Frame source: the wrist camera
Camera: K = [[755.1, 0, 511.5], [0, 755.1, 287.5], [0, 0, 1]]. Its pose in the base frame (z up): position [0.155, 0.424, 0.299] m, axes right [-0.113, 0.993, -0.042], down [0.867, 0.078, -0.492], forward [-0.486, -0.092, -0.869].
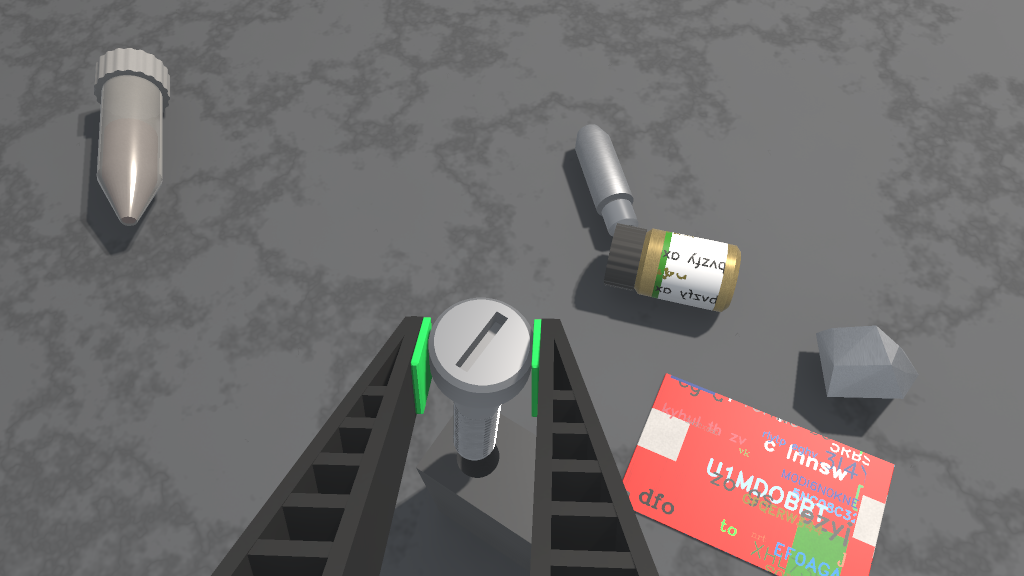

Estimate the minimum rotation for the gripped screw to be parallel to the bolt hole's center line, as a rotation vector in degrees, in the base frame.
[6, 2, 0]
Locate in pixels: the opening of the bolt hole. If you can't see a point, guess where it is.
(478, 456)
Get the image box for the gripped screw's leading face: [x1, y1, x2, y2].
[453, 421, 494, 460]
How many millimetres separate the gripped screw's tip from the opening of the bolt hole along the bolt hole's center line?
12.1 mm
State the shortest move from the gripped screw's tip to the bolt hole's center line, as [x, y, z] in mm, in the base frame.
[0.8, 0.2, 0.0]
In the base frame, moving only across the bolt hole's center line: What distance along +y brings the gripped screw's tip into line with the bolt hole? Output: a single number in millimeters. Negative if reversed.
0.2
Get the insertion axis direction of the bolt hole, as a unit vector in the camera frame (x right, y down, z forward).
[0.04, 0.49, 0.87]
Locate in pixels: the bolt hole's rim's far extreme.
(472, 436)
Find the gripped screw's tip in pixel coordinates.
(474, 440)
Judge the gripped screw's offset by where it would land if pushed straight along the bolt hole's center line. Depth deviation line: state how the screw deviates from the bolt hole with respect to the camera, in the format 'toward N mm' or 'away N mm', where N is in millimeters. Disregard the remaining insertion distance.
away 0.8 mm
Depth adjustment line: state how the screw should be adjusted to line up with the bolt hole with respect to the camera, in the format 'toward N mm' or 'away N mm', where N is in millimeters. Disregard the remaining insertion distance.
toward 0.8 mm
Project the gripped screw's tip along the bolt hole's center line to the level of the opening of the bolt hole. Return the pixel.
(477, 453)
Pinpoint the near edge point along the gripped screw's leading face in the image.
(479, 460)
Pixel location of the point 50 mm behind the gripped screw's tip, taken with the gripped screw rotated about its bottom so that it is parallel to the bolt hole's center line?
(455, 370)
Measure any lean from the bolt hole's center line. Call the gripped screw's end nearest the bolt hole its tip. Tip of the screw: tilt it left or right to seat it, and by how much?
Right by 7°
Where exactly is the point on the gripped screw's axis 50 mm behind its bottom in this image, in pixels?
(480, 365)
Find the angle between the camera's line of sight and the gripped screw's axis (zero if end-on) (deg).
20 degrees
